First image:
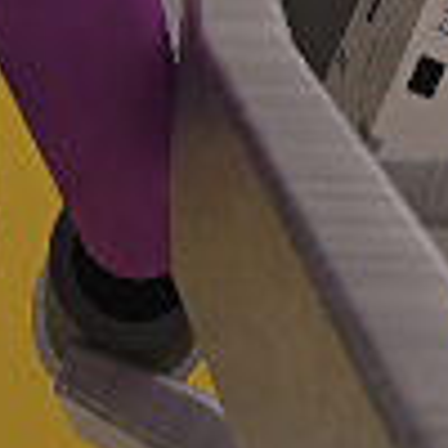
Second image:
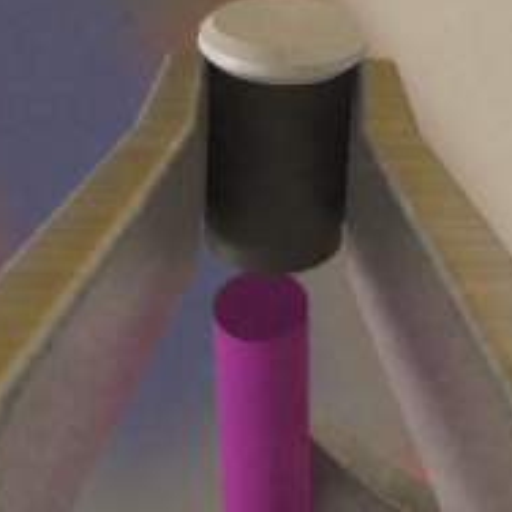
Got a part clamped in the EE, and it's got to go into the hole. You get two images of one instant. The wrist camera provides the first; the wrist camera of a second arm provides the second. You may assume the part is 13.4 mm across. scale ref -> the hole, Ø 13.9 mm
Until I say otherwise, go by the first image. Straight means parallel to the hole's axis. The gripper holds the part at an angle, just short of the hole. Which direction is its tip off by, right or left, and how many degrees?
Right, 9.2 degrees
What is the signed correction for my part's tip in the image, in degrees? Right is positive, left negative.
-9.2°
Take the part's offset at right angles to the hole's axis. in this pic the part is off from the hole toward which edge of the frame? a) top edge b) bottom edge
a
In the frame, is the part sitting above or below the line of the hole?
Above
